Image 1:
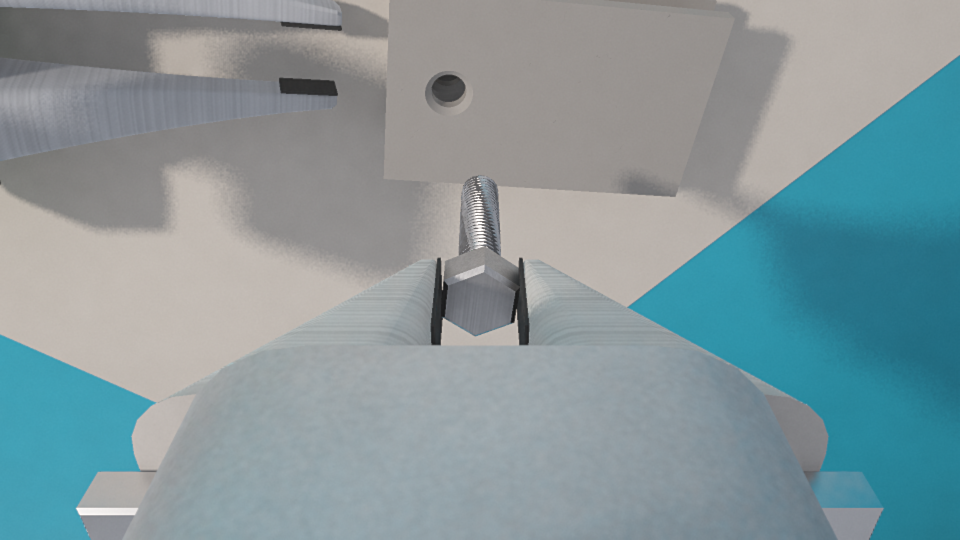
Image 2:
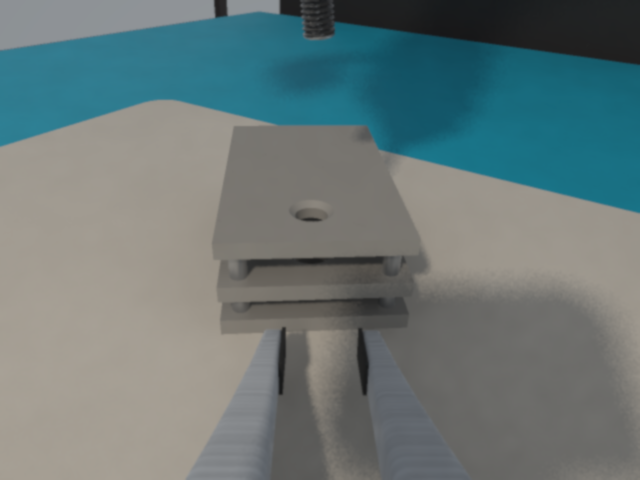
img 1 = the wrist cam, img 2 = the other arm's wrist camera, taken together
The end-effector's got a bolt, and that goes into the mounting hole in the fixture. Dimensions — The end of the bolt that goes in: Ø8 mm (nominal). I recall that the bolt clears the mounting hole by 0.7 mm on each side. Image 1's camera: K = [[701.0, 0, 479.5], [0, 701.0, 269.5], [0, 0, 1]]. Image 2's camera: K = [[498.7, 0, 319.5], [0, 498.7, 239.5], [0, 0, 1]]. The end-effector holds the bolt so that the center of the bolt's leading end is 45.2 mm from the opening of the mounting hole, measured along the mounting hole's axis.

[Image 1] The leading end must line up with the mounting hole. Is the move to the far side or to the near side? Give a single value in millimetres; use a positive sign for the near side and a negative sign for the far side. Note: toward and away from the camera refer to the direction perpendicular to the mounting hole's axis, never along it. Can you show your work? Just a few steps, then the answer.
Image 1: leading end at x=479, y=191, mounting hole at x=449, y=93
Image 2: leading end at x=319, y=35, mounting hole at x=311, y=210
Let g be the gap along the axis, d the offset away from image 1's camera, and s the offset to the right in image 1
s ≈ 5.0 mm
In image 1 it looks 20.7 mm out along the axis: 0.41 g + 0.91 d - 0.03 s = 20.7
In image 2 it looks 42.2 mm out along the axis: 0.88 g + 0.13 d + 0.46 s = 42.2
Solving: g = 44.9 mm, d = 2.7 mm
=> 2.7
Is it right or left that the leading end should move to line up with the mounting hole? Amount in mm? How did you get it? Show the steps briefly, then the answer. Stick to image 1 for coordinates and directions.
Leading end at x=479, y=191, mounting hole at x=449, y=93
Gap along the axis ≈ 45.2 mm
Pushed straight in, it lands at x=468, y=100
Its miss has a component of 18.8 px right
Scale that way ≈ 3.78 px/mm
Offset = 18.8 / 3.78 = 5.0 mm
=> left, 5.0 mm
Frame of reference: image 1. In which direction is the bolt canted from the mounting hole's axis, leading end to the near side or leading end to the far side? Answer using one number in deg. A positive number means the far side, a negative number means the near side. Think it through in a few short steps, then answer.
If it were straight, the bolt would be seen about 32° from end-on
It's seen about 25° from end-on
Its rear end leans 32 - 25 = 7° to the near side, so its leading end points to the far side
=> 7
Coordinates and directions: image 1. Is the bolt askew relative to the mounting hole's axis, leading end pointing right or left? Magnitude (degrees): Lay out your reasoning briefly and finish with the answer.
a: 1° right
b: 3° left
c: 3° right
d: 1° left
Leading end at x=479, y=191
30 mm back along its center line: x=479, y=263
If it were straight, that would be at x=490, y=279
The difference has a component of 9.4 px left
At about 5.55 px/mm, that's 9.4 / 5.55 = 1.7 mm
Its rear end leans asin(1.7 / 30) = 3° that way, so its leading end points right
=> c
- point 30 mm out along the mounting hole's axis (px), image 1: x=453, y=149
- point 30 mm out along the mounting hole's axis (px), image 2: x=313, y=104
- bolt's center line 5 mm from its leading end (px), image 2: x=317, y=13
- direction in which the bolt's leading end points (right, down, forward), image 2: [0.07, 0.79, 0.60]
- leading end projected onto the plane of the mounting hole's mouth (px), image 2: x=315, y=201
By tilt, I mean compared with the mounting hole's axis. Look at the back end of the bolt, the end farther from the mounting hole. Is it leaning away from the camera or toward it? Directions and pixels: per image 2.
Toward it
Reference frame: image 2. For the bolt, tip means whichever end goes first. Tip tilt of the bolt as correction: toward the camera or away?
As correction, the tip should be tilted 5° toward the camera.
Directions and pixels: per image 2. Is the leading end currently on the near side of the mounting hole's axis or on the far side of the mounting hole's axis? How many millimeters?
far side, 5.4 mm
